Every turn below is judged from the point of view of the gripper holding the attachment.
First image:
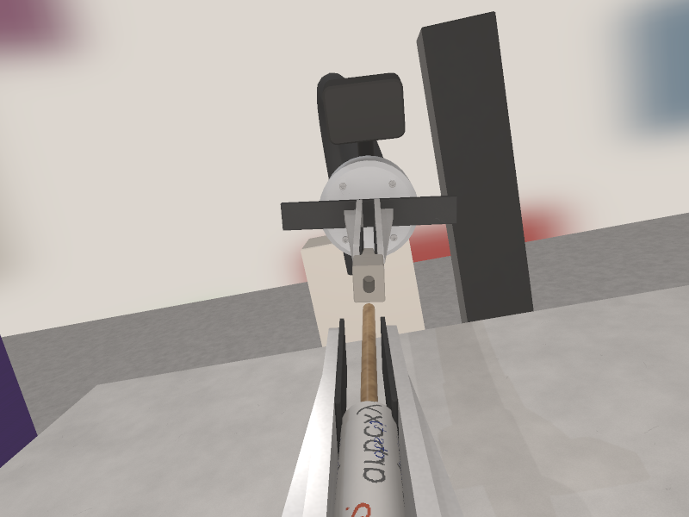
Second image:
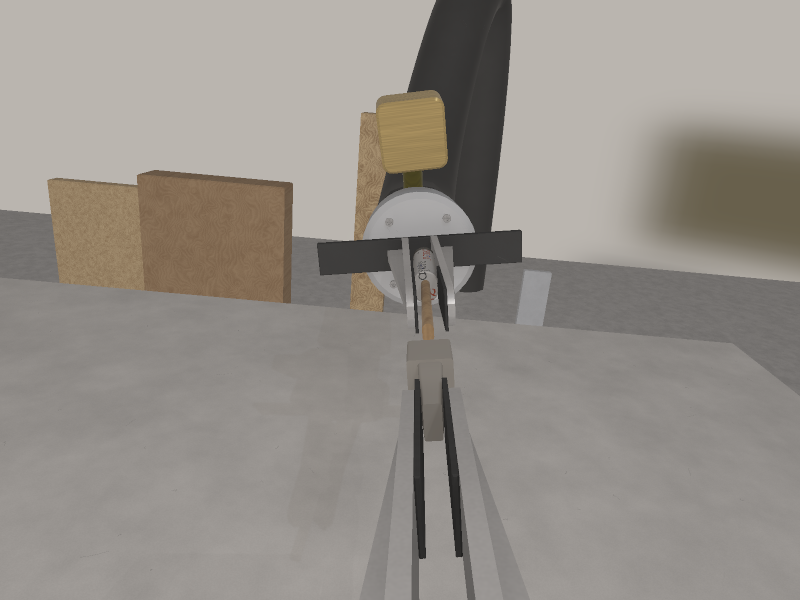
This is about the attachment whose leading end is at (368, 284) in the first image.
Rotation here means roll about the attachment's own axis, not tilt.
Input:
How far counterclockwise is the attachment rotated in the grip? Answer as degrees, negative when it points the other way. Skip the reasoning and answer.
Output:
0
